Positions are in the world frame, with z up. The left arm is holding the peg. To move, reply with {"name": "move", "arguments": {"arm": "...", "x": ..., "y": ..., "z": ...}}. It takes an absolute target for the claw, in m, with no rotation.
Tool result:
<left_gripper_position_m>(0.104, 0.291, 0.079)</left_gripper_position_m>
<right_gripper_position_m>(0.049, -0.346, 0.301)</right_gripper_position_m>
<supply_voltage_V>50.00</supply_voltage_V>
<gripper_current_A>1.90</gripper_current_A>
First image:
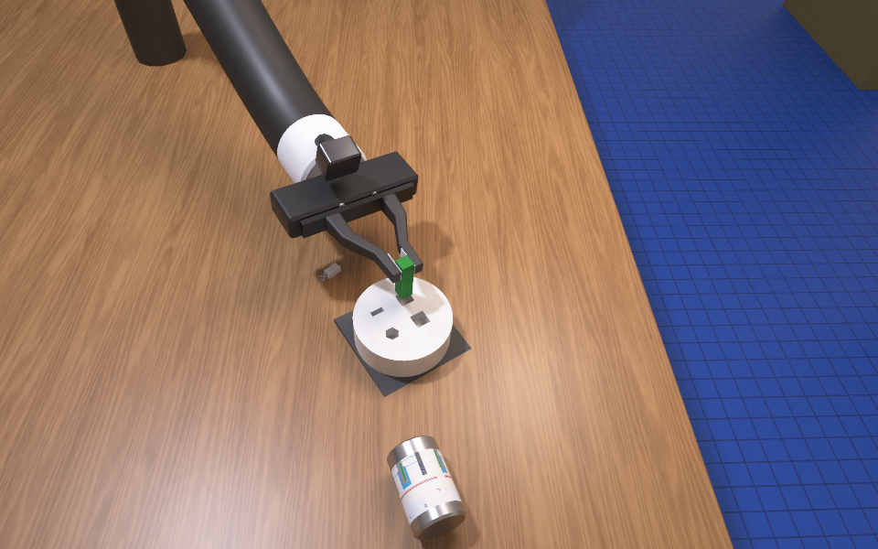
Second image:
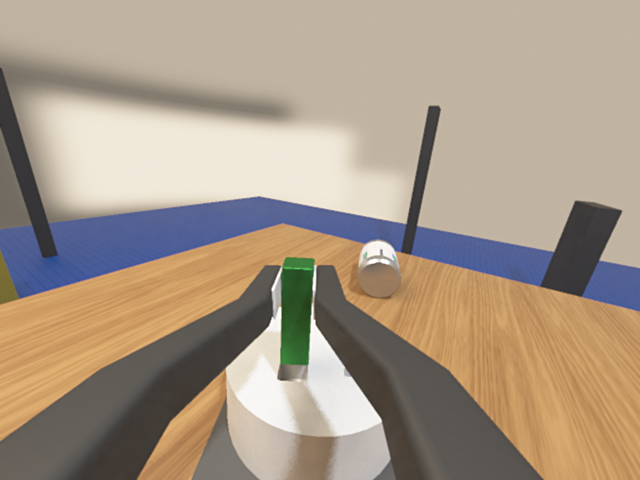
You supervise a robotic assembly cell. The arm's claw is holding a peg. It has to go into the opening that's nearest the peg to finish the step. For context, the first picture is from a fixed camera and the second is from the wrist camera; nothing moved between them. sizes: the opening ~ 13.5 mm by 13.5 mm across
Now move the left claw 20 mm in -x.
{"name": "move", "arguments": {"arm": "left", "x": 0.084, "y": 0.291, "z": 0.079}}
